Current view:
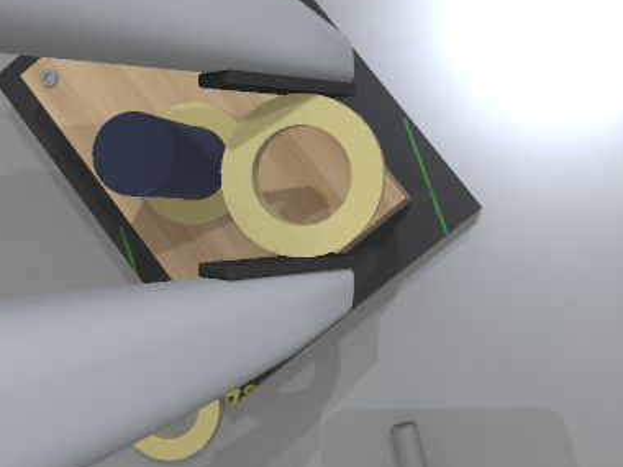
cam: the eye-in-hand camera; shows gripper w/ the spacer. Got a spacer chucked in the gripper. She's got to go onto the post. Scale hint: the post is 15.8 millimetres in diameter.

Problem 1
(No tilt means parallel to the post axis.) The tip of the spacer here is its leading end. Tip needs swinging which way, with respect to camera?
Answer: Toward the camera.
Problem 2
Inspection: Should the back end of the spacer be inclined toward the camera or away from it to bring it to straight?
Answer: The back end should be inclined 3° away from the camera.
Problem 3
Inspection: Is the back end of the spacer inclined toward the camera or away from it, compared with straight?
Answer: The back end is inclined 3° toward the camera.
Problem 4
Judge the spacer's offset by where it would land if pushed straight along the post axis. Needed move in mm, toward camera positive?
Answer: -35.3 mm
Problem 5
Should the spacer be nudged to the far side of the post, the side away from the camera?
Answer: Yes
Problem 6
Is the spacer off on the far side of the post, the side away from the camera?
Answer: No
